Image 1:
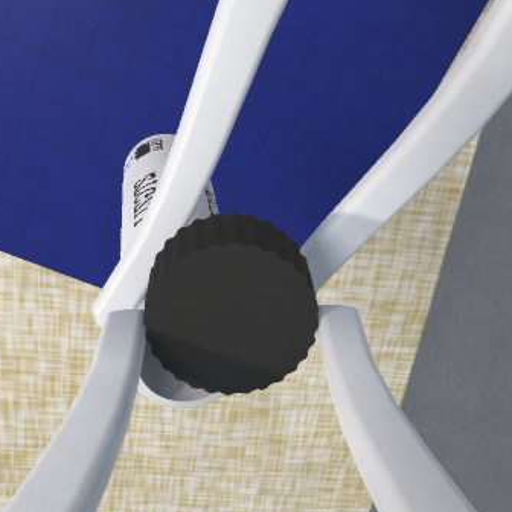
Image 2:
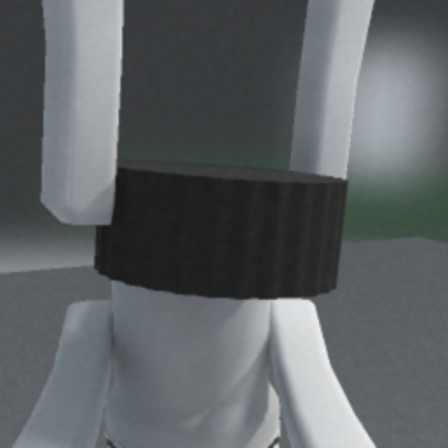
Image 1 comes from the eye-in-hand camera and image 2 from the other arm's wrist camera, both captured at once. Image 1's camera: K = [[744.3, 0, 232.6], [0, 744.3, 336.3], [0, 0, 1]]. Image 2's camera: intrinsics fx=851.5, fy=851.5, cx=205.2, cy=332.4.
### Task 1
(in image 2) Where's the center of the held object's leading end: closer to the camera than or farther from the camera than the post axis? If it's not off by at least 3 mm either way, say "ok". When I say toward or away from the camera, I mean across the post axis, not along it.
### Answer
closer

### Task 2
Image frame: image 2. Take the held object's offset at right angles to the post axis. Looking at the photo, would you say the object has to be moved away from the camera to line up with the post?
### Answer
Yes

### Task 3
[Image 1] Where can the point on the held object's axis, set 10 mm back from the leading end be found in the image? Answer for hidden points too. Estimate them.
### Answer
(231, 316)

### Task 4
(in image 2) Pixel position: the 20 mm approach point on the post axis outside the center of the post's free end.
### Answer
(189, 110)

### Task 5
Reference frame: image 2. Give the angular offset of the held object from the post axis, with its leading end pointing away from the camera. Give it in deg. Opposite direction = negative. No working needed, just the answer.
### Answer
-3

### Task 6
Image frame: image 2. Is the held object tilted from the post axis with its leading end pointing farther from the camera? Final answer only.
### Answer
no

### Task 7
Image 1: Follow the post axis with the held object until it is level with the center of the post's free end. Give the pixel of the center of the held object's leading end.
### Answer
(229, 284)

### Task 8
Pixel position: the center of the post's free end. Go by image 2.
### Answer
(190, 256)

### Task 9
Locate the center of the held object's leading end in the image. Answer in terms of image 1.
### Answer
(230, 288)

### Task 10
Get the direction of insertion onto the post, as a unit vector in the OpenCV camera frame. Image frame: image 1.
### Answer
[-0.11, -0.53, 0.84]

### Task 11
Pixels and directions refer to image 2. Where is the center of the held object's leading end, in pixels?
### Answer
(215, 274)

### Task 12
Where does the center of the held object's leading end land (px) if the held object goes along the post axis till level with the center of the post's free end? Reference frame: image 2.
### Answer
(215, 286)

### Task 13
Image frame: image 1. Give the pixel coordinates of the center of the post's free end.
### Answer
(186, 362)

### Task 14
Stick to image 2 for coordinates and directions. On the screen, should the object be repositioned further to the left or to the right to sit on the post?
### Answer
It should be repositioned further to the left.

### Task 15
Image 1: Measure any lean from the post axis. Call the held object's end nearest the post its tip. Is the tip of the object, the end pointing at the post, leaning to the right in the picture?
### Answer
Yes

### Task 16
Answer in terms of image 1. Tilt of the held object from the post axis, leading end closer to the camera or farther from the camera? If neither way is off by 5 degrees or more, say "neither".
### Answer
neither
